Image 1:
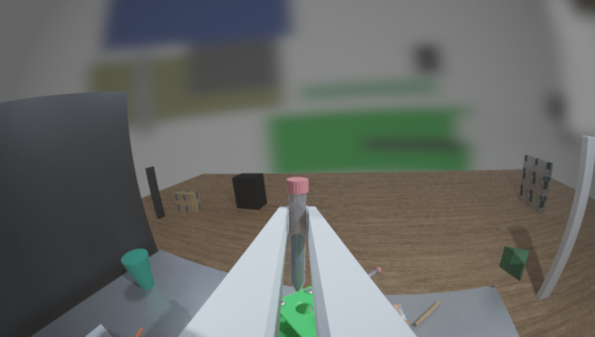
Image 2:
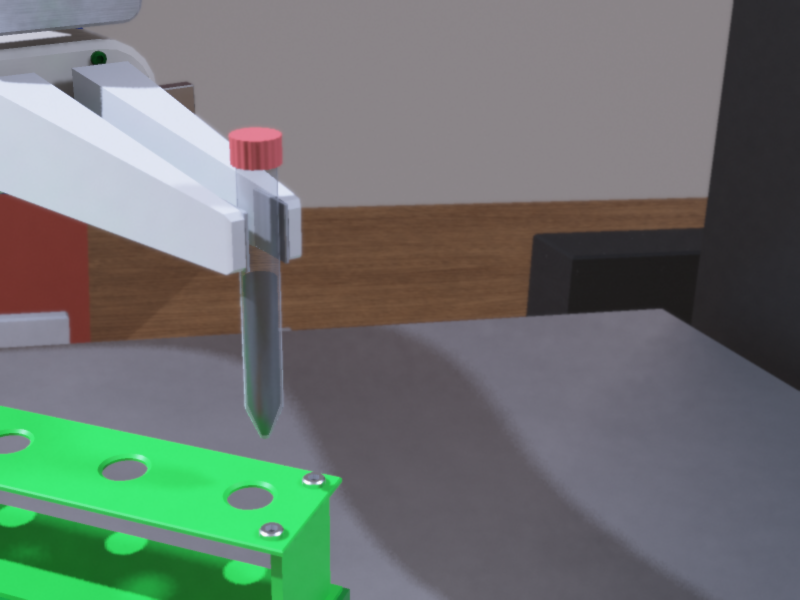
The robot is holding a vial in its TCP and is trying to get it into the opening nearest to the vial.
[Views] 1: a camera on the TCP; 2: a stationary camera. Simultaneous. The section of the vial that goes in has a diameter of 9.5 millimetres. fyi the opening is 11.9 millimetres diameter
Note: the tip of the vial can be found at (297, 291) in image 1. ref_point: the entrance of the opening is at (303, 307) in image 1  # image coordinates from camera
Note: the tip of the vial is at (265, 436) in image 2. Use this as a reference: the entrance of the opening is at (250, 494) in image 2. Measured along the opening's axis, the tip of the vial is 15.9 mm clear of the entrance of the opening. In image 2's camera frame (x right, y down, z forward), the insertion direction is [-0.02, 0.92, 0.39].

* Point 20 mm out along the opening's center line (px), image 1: (304, 287)
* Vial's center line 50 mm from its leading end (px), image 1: (297, 225)
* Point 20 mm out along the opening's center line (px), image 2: (247, 425)
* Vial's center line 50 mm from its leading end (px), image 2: (259, 248)
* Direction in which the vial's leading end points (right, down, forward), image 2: [-0.02, 0.92, 0.39]
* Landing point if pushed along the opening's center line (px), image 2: (267, 491)
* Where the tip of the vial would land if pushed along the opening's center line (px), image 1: (297, 307)

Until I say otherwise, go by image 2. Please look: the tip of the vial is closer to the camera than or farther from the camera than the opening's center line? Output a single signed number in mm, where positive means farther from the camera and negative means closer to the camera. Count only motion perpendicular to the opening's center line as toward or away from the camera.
1

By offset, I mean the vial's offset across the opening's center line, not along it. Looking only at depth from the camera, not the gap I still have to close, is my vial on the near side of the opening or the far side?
It's on the far side.
